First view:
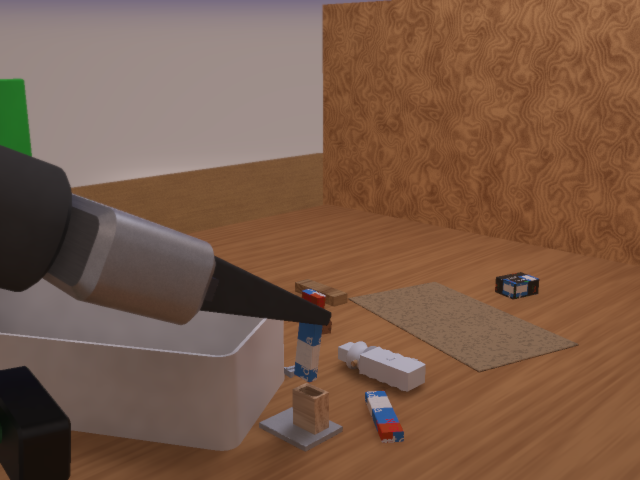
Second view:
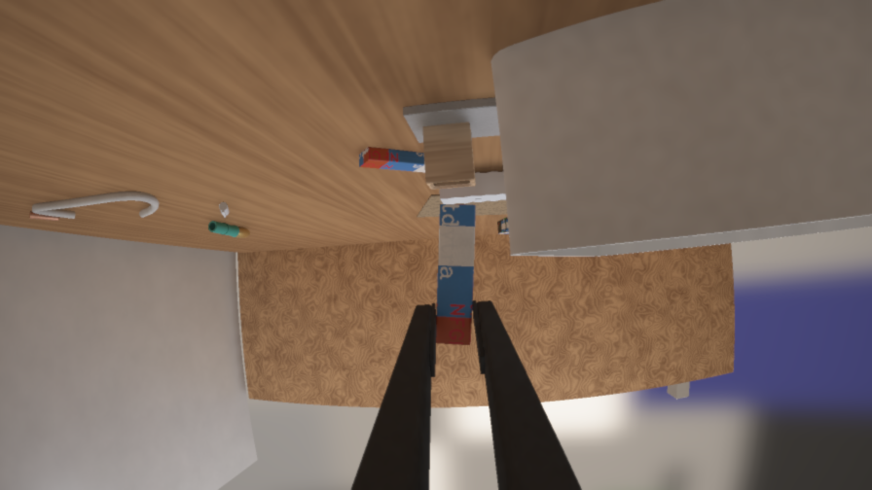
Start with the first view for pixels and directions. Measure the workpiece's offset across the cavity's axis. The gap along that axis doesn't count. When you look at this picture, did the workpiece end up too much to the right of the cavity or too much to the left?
left
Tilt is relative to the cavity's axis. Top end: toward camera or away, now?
toward
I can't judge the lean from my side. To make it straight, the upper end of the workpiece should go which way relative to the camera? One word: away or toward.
away
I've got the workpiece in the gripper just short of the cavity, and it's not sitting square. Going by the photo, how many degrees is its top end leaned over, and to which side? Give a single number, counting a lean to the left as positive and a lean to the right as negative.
-5.9°
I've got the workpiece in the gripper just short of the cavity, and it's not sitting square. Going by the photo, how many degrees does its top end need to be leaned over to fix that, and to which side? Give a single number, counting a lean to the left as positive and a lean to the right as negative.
5.9°
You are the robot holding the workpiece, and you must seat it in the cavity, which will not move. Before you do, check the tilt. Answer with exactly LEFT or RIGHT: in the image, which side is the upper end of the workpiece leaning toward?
RIGHT
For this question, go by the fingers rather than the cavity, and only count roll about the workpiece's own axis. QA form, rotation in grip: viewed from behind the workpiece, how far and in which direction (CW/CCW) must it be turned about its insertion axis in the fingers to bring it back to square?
6.1° CW
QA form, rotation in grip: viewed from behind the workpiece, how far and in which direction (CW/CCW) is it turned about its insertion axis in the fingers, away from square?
6.1° CCW
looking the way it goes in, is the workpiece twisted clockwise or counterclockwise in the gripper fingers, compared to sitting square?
counterclockwise
